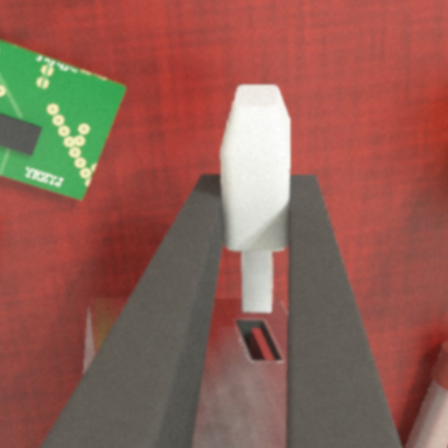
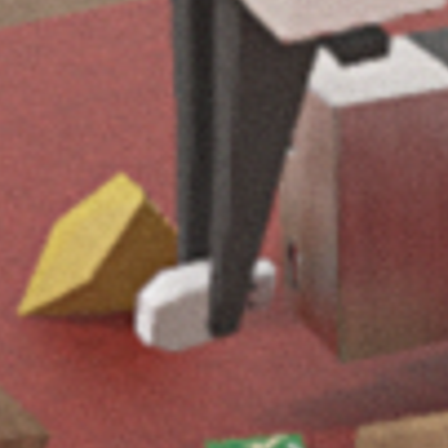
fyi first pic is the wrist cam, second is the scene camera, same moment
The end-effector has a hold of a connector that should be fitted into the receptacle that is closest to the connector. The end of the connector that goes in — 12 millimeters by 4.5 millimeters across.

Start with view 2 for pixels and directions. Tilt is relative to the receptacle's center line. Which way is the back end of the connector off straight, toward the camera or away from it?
Toward the camera, by 8°.
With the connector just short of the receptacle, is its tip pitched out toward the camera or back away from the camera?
Back away from the camera
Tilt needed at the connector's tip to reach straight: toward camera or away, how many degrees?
Toward, 8°
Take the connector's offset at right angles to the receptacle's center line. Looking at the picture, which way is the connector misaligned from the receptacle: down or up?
Down
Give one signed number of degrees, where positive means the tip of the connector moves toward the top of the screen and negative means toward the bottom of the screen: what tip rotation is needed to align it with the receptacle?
-4
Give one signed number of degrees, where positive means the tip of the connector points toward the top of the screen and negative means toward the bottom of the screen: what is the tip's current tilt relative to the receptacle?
4
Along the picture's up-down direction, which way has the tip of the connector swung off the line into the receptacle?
Upward
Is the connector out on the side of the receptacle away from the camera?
Yes
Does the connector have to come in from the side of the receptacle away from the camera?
Yes
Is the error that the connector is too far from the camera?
Yes
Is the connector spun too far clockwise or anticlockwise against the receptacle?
clockwise
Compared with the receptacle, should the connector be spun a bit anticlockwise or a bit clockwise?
anticlockwise
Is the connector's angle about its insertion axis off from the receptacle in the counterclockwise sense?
No.
